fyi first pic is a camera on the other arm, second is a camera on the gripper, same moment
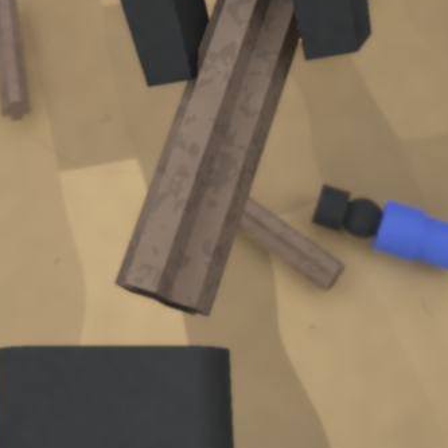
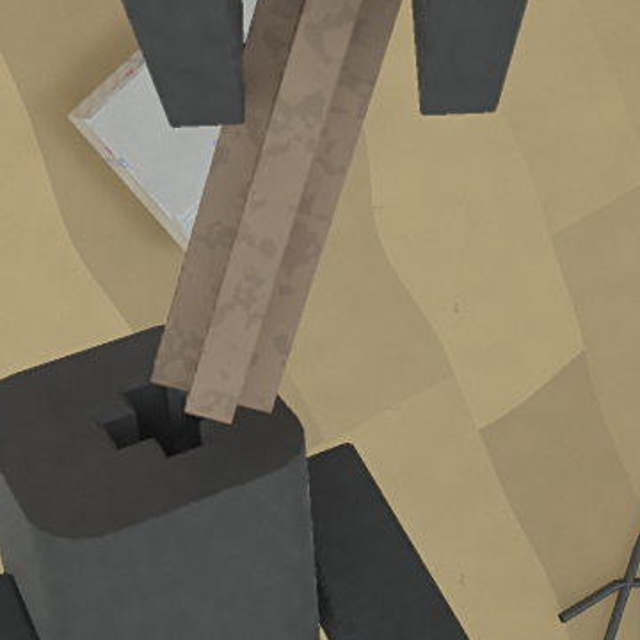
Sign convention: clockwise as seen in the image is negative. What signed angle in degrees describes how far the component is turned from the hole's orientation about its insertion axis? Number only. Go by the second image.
-30
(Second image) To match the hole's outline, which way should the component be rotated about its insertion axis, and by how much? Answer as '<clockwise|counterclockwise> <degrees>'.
counterclockwise 30
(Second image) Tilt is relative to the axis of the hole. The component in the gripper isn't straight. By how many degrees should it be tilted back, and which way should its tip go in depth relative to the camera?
4°, tip away from the camera
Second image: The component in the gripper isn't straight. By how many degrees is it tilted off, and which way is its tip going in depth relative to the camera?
4°, tip toward the camera
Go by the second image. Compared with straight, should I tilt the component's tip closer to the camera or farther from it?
Farther from the camera.
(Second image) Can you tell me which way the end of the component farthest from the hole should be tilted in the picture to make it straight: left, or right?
Left
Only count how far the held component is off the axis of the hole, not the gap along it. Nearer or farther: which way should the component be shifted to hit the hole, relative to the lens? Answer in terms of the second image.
Farther
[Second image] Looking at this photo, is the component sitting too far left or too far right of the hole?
It's sitting too far right.
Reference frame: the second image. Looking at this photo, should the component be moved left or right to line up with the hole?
It should be moved left.
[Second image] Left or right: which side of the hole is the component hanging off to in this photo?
right
